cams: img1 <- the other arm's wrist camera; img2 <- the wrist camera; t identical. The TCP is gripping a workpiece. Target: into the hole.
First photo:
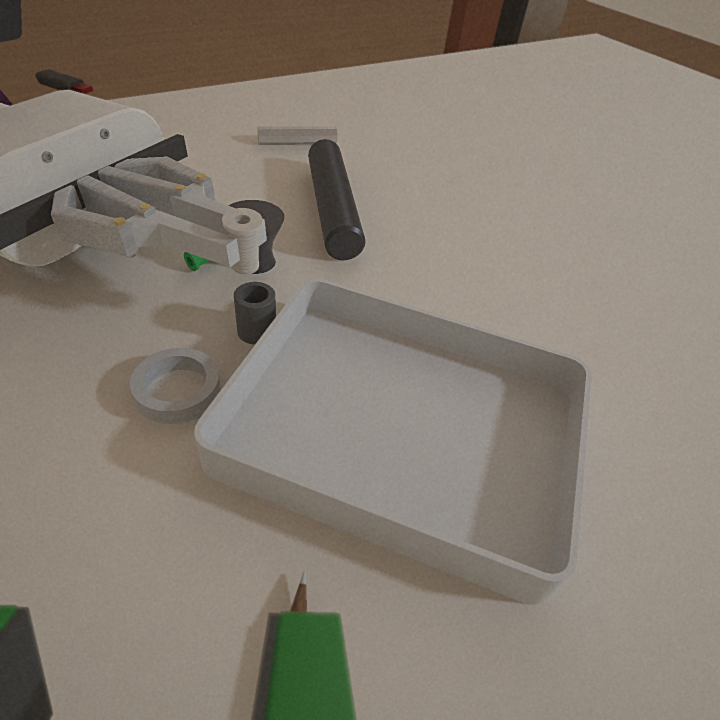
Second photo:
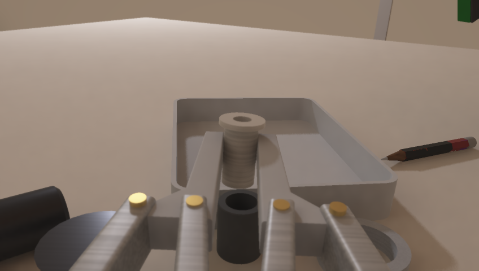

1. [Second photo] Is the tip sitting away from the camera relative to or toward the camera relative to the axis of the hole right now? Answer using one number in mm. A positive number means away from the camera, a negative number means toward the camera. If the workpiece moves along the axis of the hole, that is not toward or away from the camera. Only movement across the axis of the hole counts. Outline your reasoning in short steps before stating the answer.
The second photo: tip at [237, 181], hole at [241, 201]
The first photo: tip at [245, 265], hole at [254, 294]
Let g be the gap along the axis, d the offset away from the second photo's camera, and s the offset to the right in the second photo
s ≈ -1.9 mm
In the second photo it looks 7.8 mm out along the axis: 0.85 g + 0.53 d = 7.8
In the first photo it looks 13.6 mm out along the axis: 0.77 g - 0.41 d - 0.48 s = 13.6
Solving: g = 13.1 mm, d = -6.3 mm
Answer: -6.3
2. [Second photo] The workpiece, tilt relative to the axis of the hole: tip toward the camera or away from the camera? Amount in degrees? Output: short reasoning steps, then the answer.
If it were straight, the workpiece would be seen about 61° from end-on
It's seen about 64° from end-on
Its tail end leans 64 - 61 = 3° away from the camera, so its tip points toward the camera
Answer: toward, 3 degrees
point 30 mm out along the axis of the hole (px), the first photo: [251, 241]
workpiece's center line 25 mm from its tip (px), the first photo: [242, 221]
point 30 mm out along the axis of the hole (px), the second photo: [244, 136]
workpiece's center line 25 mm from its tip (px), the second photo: [242, 121]
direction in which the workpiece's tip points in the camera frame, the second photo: [-0.07, 0.94, 0.33]
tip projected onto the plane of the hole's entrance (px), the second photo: [236, 209]
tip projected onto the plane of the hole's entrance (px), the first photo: [246, 287]
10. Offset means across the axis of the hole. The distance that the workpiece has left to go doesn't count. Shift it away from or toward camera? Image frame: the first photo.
Toward
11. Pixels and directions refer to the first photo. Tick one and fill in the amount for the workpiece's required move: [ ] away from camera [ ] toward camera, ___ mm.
Toward camera, 5.5 mm
